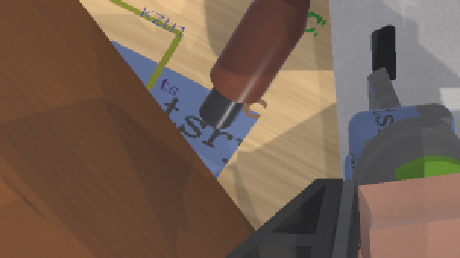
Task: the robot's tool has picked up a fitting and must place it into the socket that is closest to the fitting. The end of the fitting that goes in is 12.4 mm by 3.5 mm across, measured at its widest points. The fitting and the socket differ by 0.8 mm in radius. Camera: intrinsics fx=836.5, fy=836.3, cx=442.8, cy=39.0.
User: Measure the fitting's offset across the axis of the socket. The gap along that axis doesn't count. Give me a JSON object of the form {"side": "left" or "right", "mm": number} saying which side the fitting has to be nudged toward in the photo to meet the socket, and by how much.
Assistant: {"side": "right", "mm": 0.8}
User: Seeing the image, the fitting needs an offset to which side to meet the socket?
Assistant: The right
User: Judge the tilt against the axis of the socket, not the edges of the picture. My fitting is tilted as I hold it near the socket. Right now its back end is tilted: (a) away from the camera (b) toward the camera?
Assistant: b
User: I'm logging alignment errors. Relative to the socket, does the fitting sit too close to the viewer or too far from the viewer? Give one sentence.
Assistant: It sits too far from the viewer.
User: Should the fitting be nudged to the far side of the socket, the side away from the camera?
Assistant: No
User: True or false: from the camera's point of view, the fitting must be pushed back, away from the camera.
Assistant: False
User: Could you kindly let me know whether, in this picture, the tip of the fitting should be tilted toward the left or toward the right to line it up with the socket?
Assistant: The tip should be tilted toward the right.
